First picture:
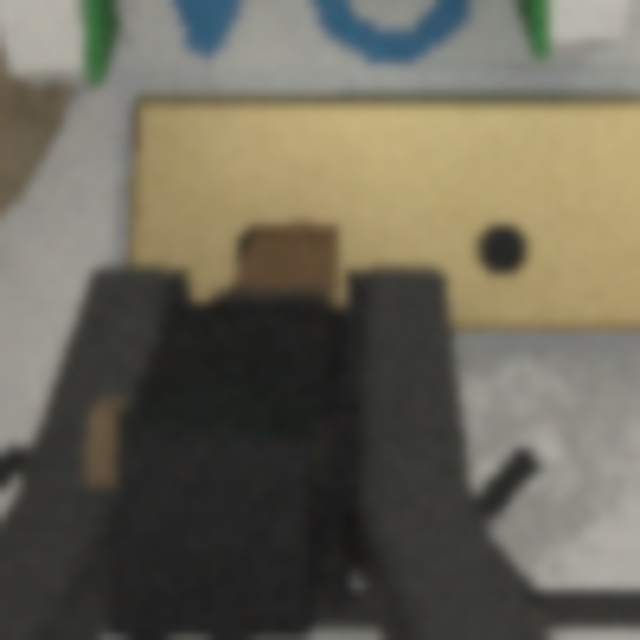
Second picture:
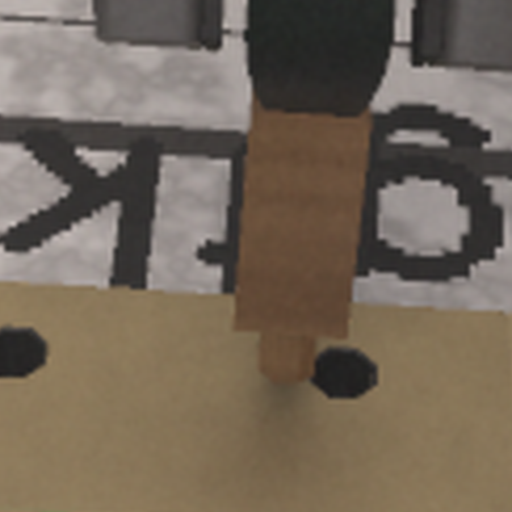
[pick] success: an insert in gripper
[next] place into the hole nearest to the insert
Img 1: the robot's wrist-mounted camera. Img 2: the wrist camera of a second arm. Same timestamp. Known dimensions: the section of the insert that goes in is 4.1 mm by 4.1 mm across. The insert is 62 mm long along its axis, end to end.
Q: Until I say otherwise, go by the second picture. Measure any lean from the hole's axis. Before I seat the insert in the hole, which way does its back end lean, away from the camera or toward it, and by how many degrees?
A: Away from the camera, by 9 degrees.
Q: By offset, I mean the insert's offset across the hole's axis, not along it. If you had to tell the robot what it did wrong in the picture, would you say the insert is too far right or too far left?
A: I'd say it's too far left.
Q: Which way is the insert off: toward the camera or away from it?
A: Toward the camera, 1.3 mm.
